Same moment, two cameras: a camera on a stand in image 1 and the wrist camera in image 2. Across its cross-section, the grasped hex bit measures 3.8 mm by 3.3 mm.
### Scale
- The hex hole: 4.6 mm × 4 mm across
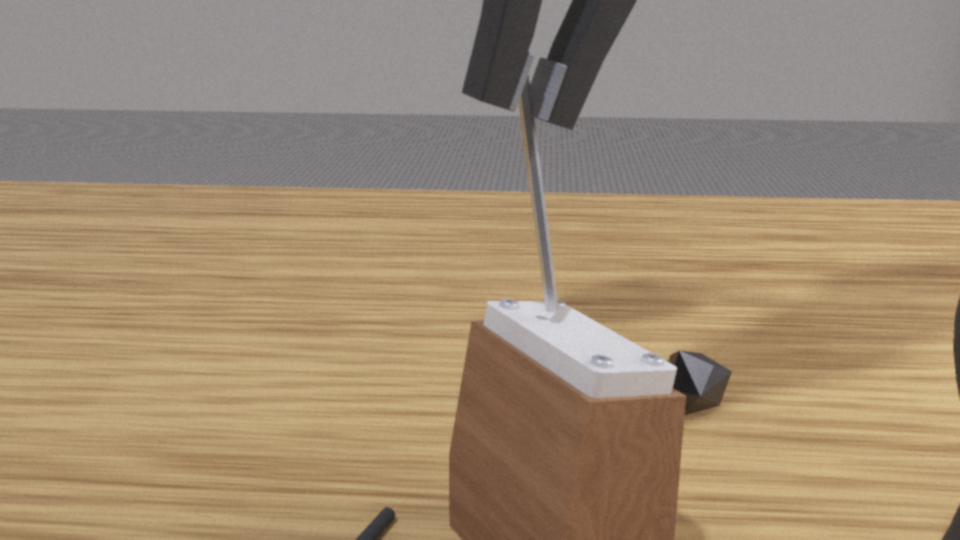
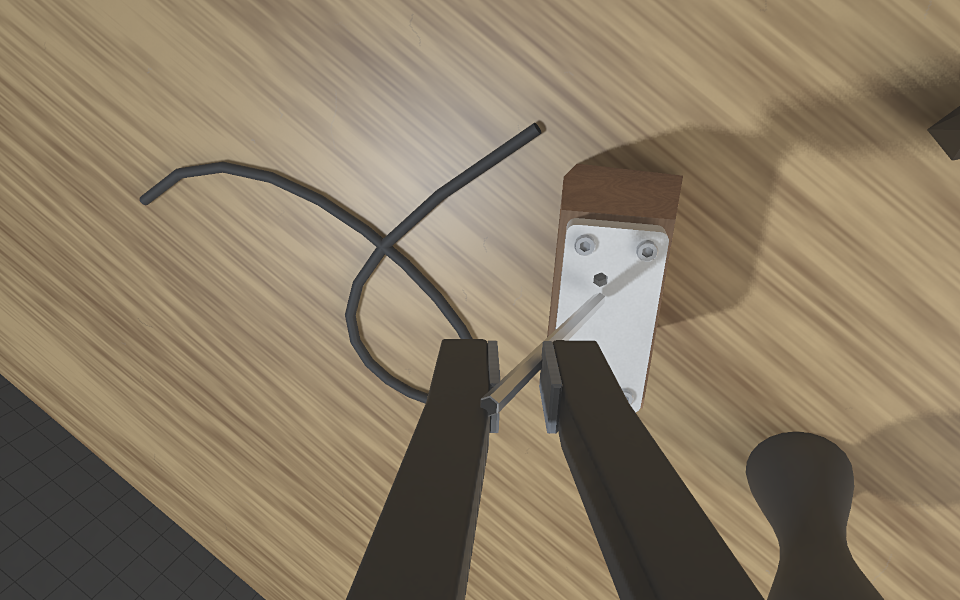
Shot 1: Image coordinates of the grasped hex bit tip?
[552, 310]
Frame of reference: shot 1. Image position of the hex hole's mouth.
[541, 317]
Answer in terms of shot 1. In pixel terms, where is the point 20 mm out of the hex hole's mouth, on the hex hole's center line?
[554, 252]
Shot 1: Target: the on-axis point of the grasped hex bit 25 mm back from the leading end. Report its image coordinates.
[541, 227]
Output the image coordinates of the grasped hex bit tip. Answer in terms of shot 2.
[599, 298]
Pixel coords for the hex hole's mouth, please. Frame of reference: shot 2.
[600, 279]
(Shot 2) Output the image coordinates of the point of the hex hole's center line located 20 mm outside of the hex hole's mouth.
[603, 307]
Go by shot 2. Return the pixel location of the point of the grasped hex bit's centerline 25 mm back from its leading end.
[576, 320]
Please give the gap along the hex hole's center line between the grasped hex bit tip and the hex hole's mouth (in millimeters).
3.6 mm
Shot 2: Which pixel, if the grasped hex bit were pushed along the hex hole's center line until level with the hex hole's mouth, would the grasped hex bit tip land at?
[598, 293]
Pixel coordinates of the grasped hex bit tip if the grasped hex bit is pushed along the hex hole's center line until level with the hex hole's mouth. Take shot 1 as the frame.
[550, 322]
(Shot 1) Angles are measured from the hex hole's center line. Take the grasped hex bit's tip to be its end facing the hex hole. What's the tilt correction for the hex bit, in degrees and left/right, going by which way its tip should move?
17° left
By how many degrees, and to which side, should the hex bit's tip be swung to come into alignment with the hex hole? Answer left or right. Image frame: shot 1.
17 degrees, left
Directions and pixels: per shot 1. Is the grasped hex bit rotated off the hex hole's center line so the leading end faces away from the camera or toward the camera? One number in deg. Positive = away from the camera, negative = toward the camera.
3
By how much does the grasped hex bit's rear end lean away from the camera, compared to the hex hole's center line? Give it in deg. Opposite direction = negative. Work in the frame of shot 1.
-3
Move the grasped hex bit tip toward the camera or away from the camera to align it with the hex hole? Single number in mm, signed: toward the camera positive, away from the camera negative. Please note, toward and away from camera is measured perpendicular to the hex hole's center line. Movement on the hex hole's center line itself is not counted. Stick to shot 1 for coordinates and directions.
-3.5
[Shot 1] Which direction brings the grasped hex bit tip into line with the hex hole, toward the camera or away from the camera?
away
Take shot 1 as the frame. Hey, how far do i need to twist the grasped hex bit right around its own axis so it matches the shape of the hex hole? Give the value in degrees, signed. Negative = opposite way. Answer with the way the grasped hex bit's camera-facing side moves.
-1
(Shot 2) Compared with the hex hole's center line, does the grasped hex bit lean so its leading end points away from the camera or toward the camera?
away
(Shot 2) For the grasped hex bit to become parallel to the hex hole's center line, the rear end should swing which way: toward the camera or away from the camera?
away
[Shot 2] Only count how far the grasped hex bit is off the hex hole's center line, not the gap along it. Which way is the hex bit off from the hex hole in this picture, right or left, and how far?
Left, 0.9 mm
